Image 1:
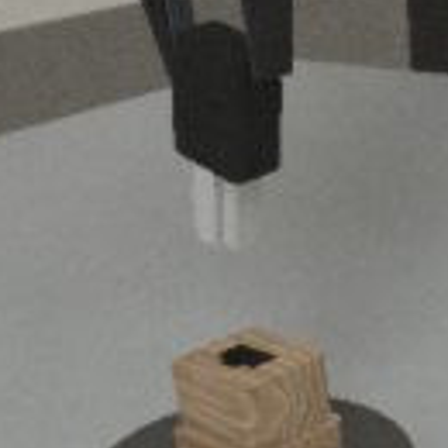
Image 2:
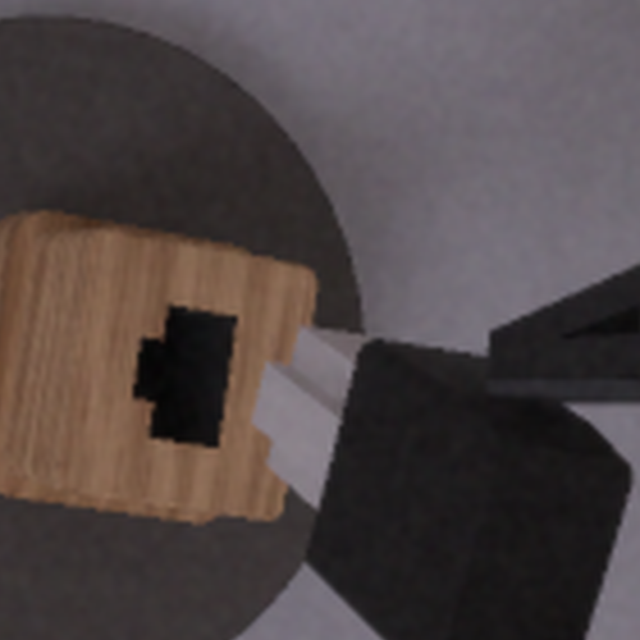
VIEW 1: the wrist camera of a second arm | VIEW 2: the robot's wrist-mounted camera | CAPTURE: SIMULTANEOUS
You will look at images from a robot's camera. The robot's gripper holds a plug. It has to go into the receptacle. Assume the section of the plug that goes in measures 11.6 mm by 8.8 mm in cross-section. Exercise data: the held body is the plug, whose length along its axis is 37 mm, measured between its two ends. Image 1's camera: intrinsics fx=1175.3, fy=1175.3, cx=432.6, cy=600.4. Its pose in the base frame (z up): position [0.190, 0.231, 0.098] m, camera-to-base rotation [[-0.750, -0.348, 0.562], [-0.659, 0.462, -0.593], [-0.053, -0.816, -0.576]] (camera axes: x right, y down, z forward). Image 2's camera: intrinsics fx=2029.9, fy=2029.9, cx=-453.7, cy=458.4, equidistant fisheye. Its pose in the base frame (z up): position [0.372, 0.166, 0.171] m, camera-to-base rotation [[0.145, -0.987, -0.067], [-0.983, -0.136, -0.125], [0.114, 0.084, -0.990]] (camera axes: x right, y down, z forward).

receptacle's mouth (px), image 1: (246, 355)
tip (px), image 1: (227, 233)
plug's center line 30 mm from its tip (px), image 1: (226, 80)
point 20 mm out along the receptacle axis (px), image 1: (232, 262)
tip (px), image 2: (318, 399)
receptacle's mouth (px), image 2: (193, 376)
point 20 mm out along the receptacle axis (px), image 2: (293, 388)
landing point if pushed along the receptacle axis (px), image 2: (185, 383)
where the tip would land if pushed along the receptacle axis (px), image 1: (246, 357)
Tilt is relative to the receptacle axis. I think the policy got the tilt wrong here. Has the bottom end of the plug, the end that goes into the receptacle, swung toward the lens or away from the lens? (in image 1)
away
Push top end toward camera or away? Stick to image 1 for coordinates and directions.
away
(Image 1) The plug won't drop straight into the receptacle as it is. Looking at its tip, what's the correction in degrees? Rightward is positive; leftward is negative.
+7.7°
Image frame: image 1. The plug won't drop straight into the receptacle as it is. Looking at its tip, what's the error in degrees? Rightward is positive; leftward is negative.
-7.7°
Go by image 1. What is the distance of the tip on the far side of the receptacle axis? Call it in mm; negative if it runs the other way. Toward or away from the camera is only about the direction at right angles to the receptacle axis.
-1.0
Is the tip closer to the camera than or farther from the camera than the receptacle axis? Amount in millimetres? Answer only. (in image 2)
closer, 0.7 mm
